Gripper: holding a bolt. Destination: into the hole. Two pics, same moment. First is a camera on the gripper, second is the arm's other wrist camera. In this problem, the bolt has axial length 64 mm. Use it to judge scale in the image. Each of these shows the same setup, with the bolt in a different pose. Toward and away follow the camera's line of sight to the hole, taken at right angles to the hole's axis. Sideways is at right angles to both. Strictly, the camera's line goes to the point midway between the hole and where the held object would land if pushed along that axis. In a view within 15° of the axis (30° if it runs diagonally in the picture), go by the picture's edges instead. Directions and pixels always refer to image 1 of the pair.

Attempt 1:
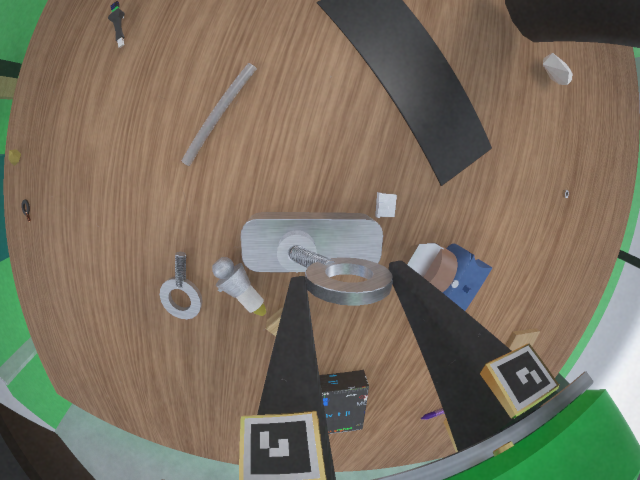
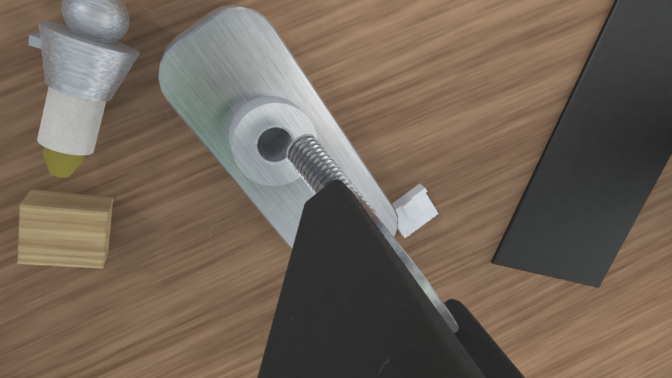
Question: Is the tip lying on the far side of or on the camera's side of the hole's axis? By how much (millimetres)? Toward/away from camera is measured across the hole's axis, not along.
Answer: camera's side, 5.8 mm
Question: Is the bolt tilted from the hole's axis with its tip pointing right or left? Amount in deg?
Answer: left, 34°
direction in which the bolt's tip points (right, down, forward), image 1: [-0.63, -0.23, 0.74]

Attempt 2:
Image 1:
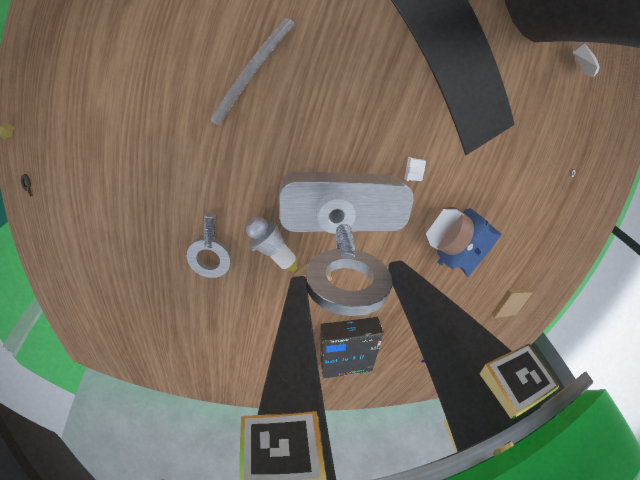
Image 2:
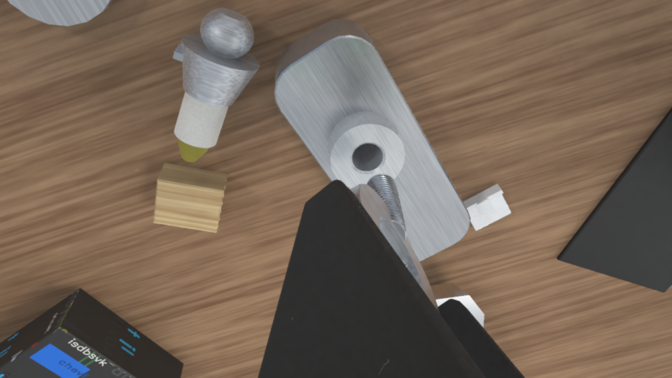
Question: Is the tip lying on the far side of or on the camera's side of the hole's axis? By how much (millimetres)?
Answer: camera's side, 1.4 mm
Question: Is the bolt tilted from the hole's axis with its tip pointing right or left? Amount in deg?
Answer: right, 8°
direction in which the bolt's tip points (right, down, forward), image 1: [0.02, -0.55, 0.83]

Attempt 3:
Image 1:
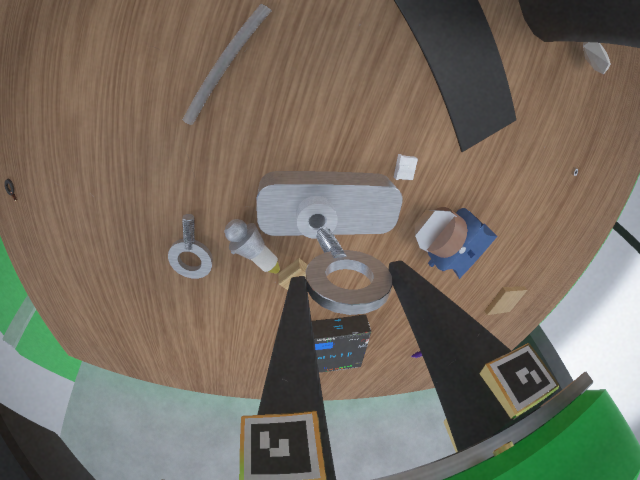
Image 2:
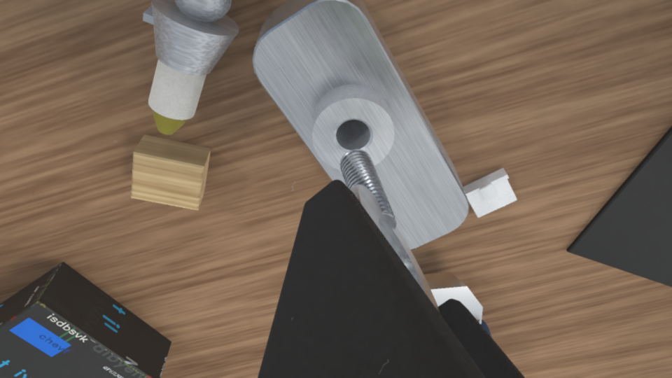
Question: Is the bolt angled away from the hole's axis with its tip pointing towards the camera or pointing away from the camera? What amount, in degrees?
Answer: away, 3°
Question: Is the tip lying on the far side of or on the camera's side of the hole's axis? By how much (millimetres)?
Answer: far side, 2.0 mm
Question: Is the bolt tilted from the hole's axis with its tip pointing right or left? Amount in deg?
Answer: left, 9°
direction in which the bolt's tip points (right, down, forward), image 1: [-0.27, -0.50, 0.82]

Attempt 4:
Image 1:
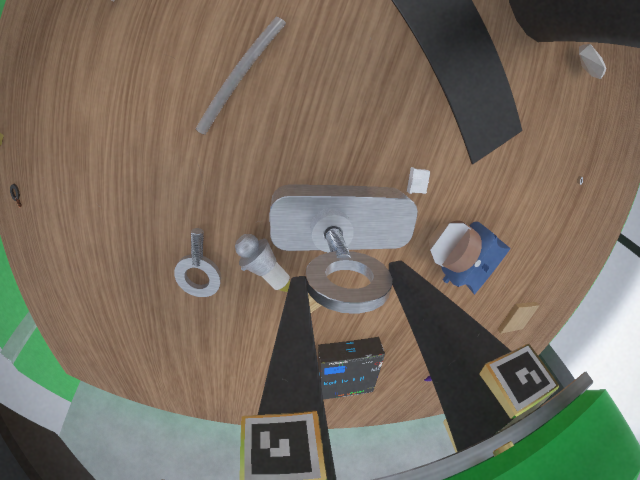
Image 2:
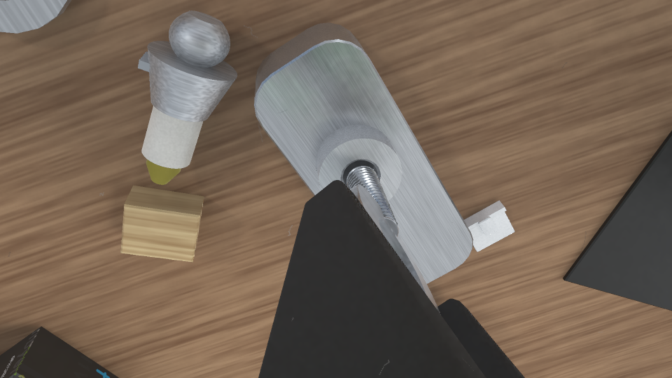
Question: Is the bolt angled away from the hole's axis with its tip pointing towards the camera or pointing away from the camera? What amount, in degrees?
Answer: 0°
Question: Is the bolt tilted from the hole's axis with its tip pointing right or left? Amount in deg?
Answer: 0°
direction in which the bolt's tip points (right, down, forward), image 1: [-0.12, -0.48, 0.87]
